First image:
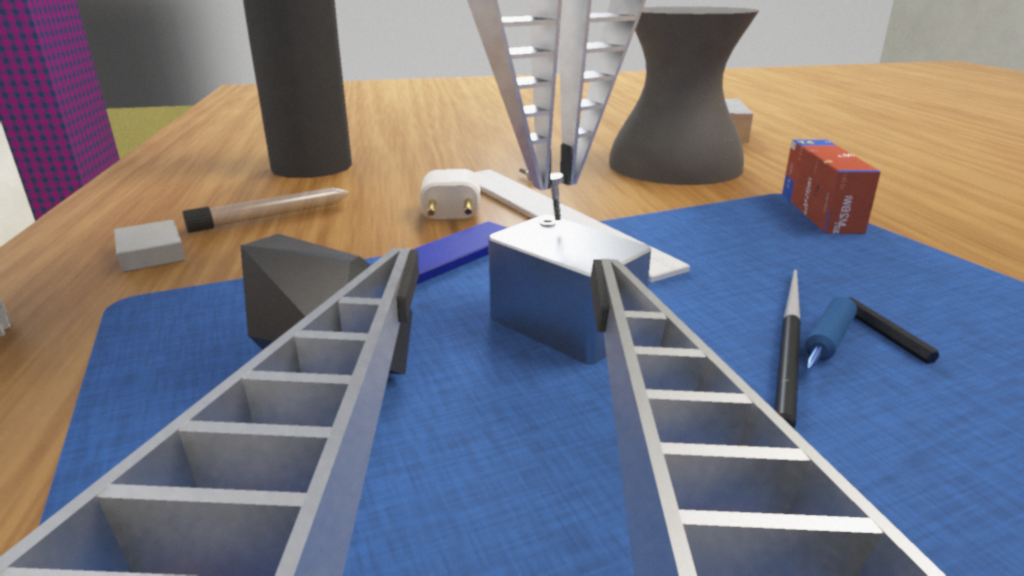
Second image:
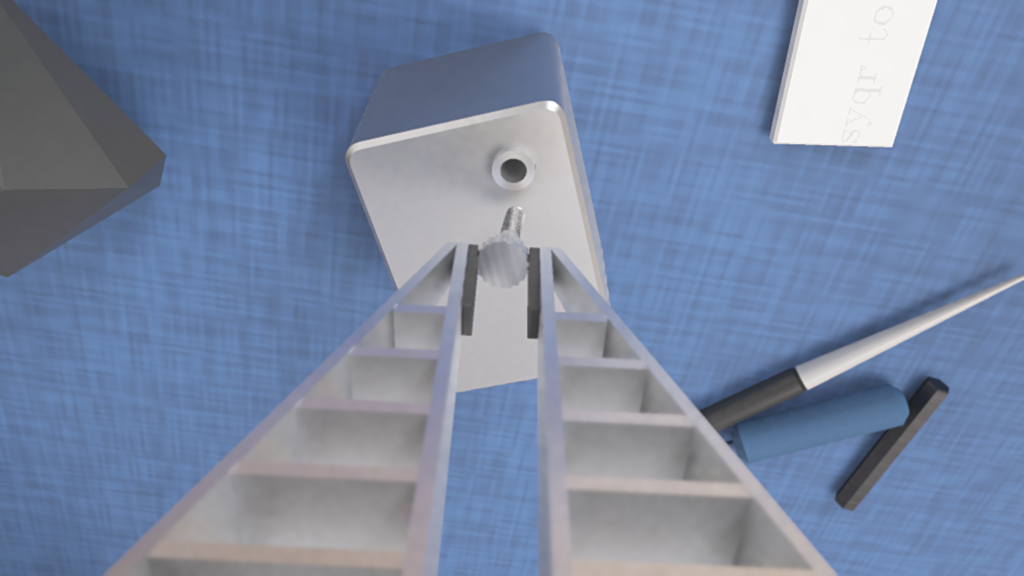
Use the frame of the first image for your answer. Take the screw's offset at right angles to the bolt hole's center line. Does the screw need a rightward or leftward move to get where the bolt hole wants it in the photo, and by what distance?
Leftward, 3.9 mm
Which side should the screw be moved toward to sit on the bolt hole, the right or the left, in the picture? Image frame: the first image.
left
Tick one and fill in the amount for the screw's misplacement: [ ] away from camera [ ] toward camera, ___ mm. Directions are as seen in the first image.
Toward camera, 4.8 mm
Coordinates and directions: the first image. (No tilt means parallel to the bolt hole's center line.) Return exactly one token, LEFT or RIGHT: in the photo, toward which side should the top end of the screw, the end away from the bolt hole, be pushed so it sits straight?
RIGHT
